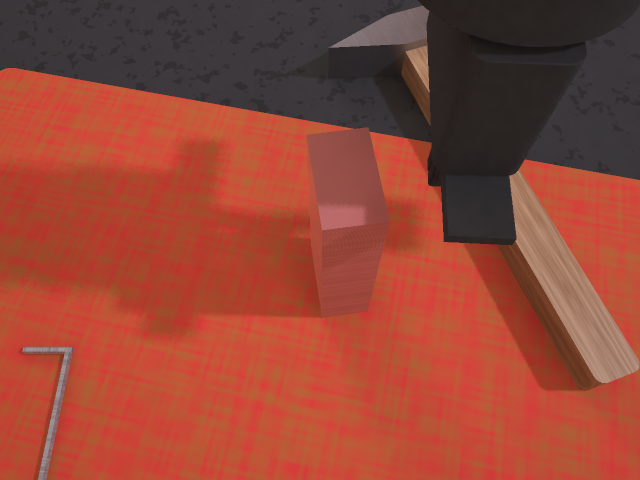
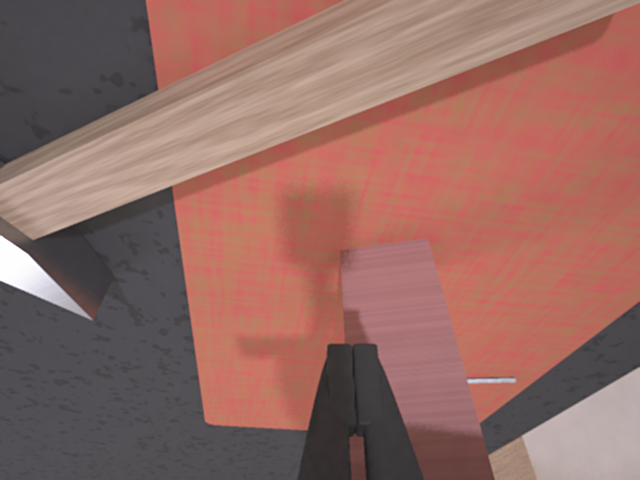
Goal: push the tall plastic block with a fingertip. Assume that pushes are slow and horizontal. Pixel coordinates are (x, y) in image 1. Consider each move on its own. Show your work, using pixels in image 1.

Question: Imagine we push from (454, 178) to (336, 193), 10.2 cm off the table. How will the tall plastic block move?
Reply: Center of mass: (341, 236)
The push is 10.2 cm up, and the edge of the base is 1.4 cm past the center of mass.
Tipping takes table friction over about 0.1, and most tables have more.
Answer: It starts to tip over.

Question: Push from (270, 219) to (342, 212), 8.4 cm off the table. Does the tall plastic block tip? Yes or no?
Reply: Center of mass: (341, 236)
The push is 8.4 cm up, and the edge of the base is 1.4 cm past the center of mass.
Tipping takes table friction over about 0.2, and most tables have more.
Answer: Yes
